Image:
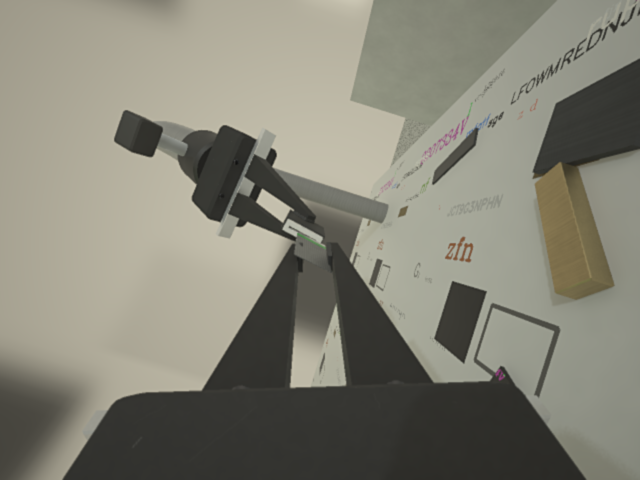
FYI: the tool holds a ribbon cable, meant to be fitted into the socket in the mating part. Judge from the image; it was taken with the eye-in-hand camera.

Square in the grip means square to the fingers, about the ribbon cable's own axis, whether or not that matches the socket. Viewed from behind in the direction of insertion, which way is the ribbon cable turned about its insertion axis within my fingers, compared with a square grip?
Clockwise

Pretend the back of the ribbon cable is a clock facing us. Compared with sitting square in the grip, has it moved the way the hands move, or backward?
It has moved the way the hands move, 29.6°.

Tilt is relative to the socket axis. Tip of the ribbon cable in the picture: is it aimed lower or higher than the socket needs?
lower

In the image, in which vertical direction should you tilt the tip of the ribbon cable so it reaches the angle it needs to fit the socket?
Up

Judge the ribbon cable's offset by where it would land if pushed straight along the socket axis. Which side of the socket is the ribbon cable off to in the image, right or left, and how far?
Right, 5.8 mm

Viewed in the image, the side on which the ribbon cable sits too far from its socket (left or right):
Right
